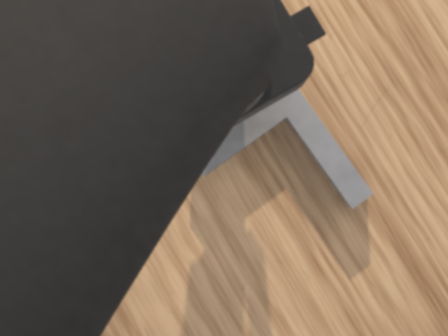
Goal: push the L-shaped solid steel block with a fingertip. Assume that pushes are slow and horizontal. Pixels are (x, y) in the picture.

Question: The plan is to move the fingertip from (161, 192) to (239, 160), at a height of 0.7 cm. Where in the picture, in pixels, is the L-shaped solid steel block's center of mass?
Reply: (285, 141)

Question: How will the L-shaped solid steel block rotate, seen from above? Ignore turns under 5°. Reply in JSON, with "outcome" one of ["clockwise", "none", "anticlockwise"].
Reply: {"outcome": "none"}
